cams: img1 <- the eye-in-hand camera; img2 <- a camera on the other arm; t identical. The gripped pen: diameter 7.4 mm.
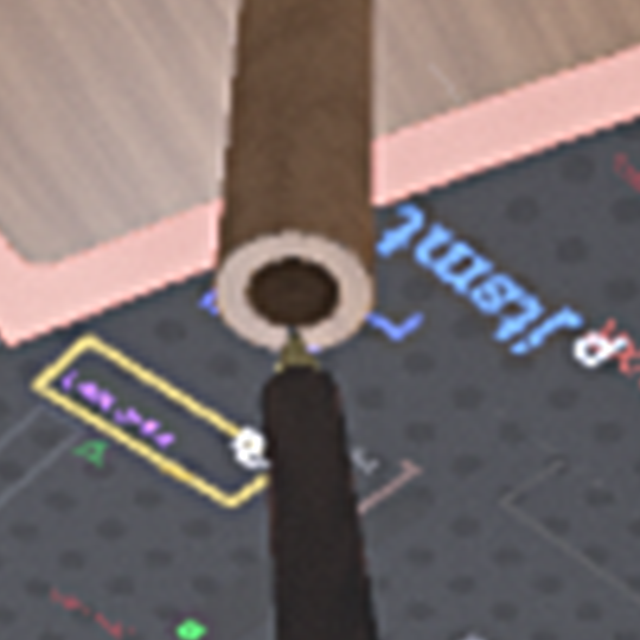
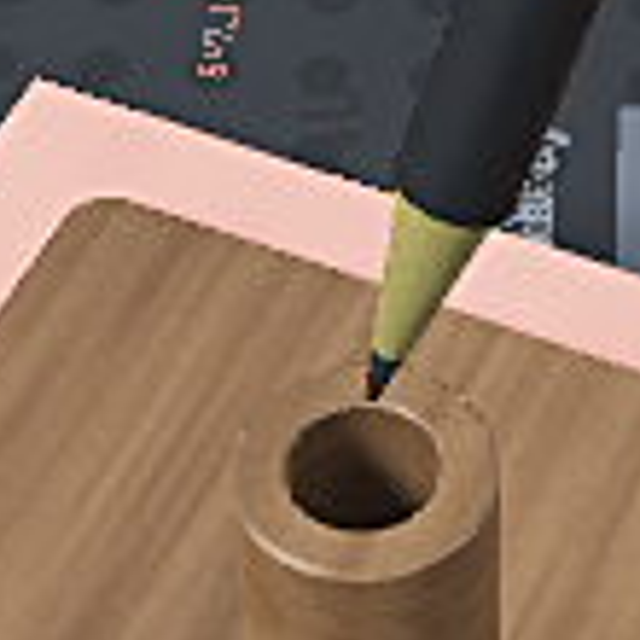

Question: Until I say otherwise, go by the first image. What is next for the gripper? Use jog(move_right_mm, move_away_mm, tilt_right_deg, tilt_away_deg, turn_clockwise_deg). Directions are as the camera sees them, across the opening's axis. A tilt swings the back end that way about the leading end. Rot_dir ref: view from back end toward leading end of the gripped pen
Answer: jog(-0.1, 0.7, -4, 20, 0)
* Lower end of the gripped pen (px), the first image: [292, 329]
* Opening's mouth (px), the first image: [293, 294]
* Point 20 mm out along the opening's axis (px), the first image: [286, 433]
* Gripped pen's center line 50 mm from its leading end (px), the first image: [321, 583]
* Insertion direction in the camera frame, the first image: [0.06, -0.83, 0.56]
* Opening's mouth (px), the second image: [363, 465]
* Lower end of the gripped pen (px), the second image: [370, 398]
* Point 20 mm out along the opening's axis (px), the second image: [349, 251]
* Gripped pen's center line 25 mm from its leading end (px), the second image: [497, 75]
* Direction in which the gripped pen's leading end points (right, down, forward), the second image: [-0.34, 0.72, 0.61]
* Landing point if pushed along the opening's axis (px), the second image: [374, 460]
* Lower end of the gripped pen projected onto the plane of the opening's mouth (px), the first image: [294, 288]
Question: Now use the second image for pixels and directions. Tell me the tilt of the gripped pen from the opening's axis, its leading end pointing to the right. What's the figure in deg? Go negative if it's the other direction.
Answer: -18
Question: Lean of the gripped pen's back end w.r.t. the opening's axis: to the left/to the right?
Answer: Right
